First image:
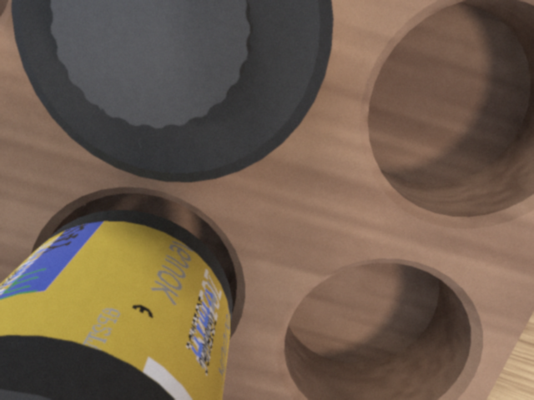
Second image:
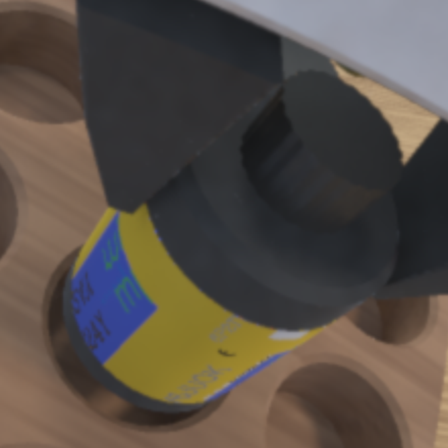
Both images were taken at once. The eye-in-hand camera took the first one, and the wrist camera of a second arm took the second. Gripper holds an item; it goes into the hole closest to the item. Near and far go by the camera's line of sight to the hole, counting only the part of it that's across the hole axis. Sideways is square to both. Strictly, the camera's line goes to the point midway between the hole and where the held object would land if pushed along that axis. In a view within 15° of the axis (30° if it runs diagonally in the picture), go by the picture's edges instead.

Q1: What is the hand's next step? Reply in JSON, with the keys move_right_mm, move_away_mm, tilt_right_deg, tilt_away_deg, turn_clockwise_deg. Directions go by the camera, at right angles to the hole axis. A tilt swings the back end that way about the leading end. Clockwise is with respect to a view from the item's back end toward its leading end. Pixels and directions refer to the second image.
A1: {"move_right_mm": -0.1, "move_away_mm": -0.1, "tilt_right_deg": 0, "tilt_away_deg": 0, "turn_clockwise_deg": 0}
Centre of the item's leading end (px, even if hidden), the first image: (132, 300)
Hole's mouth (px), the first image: (137, 289)
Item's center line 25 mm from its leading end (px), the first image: (94, 377)
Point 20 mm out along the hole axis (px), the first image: (111, 342)
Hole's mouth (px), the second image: (146, 328)
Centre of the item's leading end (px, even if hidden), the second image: (155, 319)
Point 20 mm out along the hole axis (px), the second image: (185, 289)
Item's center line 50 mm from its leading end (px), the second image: (279, 194)
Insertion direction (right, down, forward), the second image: [-0.38, 0.42, 0.83]
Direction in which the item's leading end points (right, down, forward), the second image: [-0.38, 0.42, 0.83]
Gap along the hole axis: 5 mm
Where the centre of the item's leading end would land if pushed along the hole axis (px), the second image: (146, 328)
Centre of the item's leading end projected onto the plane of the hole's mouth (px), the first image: (138, 289)
